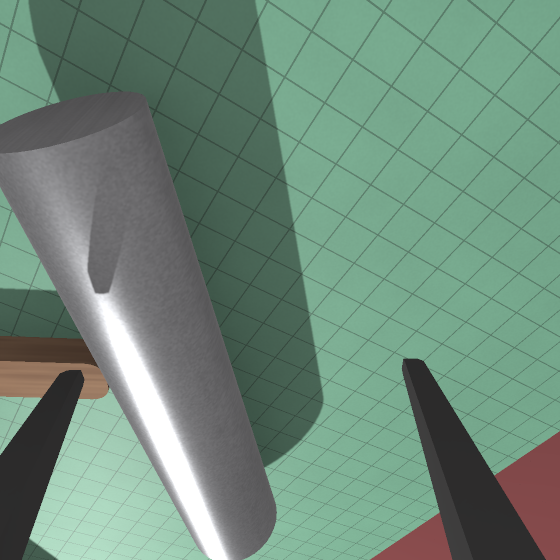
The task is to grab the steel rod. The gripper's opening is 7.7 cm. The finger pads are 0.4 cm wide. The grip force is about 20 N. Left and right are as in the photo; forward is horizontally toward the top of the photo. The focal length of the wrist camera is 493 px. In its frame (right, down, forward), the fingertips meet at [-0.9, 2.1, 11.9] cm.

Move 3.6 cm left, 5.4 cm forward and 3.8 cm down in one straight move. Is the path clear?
Yes
